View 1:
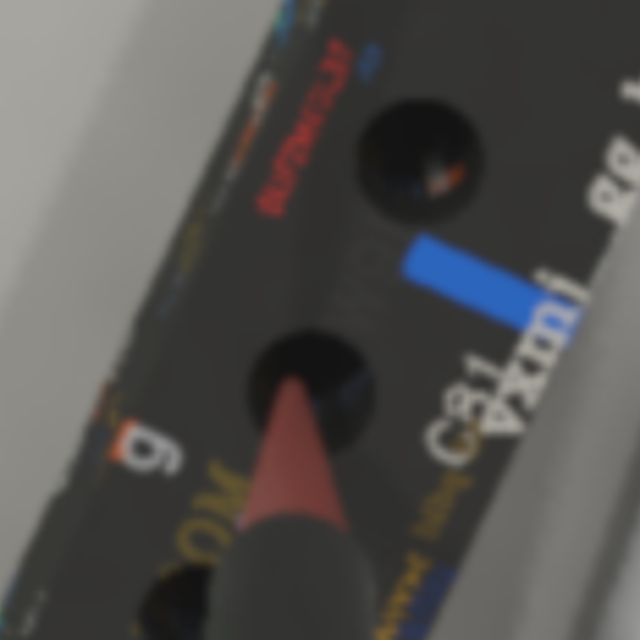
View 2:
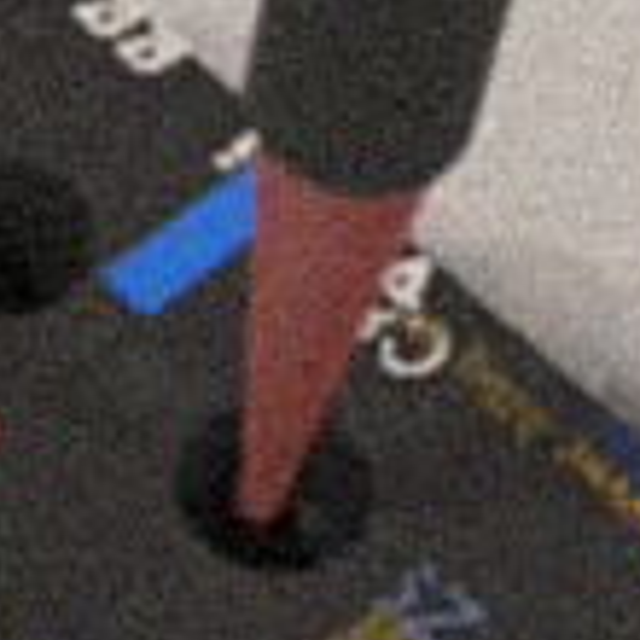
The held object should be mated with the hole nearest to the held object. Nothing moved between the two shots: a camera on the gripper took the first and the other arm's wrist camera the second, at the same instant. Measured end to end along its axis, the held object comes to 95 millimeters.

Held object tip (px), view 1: (292, 390)
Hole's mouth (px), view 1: (311, 394)
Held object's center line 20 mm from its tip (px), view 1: (292, 490)
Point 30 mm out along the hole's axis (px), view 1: (314, 554)
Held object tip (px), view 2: (258, 505)
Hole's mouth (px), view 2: (274, 486)
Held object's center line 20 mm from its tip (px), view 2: (310, 297)
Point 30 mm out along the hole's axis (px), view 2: (357, 161)
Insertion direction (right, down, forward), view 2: [-0.06, 0.56, 0.82]
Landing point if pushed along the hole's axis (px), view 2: (258, 506)
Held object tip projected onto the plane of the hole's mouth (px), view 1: (292, 389)
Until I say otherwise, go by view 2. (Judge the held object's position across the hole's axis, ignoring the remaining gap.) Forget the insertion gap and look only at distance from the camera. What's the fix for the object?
Move it away from the camera.
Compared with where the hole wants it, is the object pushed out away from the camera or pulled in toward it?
Pulled in
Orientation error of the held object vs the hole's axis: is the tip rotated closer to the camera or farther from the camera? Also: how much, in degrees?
0°
